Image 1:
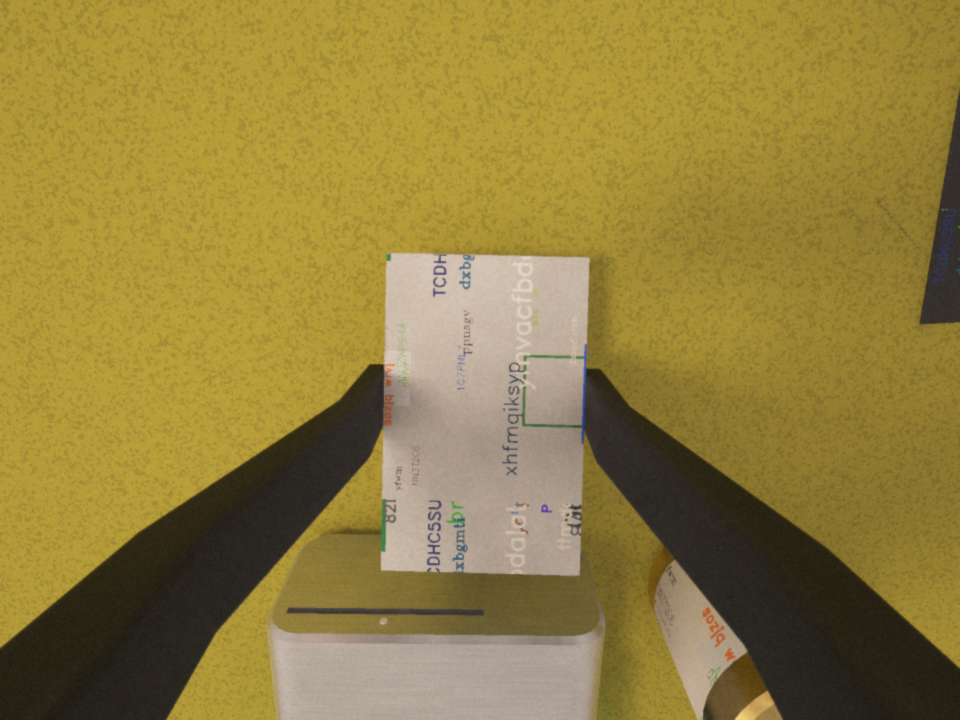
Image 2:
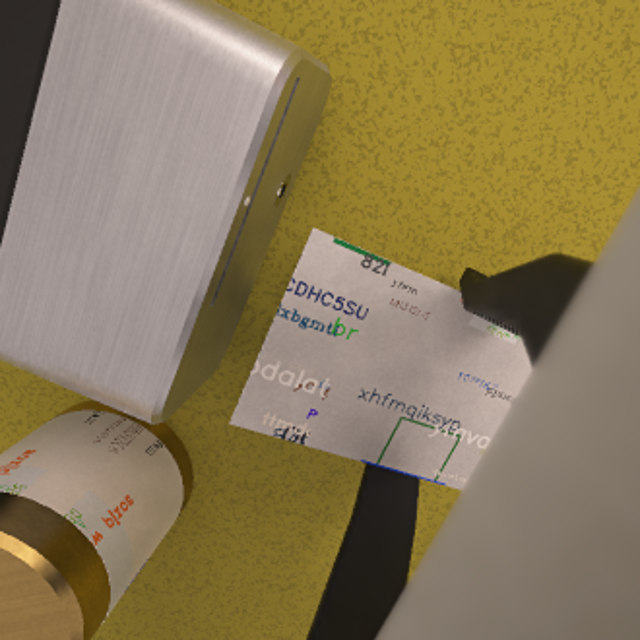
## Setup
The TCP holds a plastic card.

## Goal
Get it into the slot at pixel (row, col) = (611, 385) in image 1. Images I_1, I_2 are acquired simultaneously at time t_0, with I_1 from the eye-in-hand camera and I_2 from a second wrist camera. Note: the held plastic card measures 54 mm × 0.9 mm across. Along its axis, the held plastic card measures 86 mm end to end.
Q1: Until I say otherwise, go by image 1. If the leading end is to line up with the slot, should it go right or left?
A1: Left
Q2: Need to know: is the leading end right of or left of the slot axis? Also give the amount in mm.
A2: 26.2 mm right
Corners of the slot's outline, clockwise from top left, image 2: (297, 76), (299, 78), (213, 304), (209, 307)
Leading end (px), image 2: (269, 330)
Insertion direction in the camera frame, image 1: [-0.02, 0.96, 0.29]
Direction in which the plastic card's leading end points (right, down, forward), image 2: [-0.87, -0.33, -0.38]
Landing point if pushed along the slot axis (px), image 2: (210, 303)
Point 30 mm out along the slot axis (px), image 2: (373, 258)
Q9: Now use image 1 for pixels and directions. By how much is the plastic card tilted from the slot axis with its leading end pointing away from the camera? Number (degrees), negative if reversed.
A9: -15
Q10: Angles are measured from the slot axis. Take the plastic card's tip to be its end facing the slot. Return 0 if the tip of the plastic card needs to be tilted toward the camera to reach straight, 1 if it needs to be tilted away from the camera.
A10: 1
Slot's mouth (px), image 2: (252, 199)
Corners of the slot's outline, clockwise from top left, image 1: (288, 607), (483, 609), (483, 615), (285, 613)
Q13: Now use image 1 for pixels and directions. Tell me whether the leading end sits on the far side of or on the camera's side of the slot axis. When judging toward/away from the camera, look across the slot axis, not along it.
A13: Camera's side
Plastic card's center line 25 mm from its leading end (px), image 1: (482, 481)
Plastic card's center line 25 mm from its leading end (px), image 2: (364, 364)
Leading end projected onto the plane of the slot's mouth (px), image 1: (479, 617)
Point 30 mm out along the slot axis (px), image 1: (382, 518)
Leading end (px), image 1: (480, 572)
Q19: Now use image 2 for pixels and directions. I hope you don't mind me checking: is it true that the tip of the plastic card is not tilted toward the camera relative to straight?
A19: No
